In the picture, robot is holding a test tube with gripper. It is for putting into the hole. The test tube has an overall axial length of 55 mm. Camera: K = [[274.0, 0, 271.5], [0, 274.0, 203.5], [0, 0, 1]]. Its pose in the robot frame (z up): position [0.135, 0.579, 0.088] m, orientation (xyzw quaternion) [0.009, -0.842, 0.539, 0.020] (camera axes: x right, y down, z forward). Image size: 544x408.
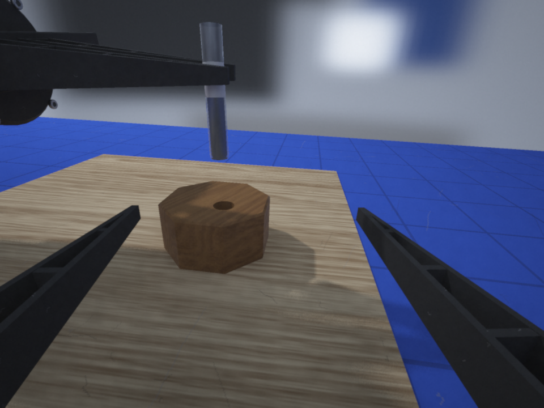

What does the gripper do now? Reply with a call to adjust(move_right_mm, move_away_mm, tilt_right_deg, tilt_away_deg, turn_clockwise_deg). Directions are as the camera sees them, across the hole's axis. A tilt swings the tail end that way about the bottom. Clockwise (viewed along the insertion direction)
adjust(1.2, -1.9, 2, -3, 0)

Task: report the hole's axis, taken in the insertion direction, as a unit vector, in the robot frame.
[0.00, 0.00, -1.00]

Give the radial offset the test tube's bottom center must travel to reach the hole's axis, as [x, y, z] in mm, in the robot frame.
[-1.5, 1.7, 0.0]

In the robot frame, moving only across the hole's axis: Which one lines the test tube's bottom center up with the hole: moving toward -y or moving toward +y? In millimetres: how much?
+y, 1.7 mm

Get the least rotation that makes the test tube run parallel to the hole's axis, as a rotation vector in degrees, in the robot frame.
[-2, -2, 0]

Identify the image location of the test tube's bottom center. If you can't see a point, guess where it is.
(219, 158)

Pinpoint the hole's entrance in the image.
(223, 205)

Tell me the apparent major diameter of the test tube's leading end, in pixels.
17 px

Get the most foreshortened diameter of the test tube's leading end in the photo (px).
4 px

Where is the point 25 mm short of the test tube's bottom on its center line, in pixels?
(216, 103)

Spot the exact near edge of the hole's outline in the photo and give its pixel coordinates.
(224, 210)

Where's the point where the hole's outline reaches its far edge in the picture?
(223, 201)

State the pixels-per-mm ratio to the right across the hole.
2.0

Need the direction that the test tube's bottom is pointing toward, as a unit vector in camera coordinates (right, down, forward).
[-0.01, 0.93, 0.38]

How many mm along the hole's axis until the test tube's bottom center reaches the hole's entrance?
24.4 mm

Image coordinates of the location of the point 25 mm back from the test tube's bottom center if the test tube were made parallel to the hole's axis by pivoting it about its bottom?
(217, 103)

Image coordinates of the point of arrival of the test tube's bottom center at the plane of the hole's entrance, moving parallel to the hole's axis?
(221, 203)
